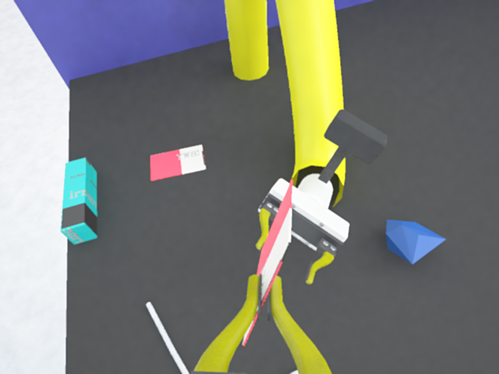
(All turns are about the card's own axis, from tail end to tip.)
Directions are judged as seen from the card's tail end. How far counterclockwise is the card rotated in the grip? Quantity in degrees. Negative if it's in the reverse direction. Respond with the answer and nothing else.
-20
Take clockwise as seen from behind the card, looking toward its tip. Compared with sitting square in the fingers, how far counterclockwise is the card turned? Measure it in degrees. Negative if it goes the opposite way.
-20
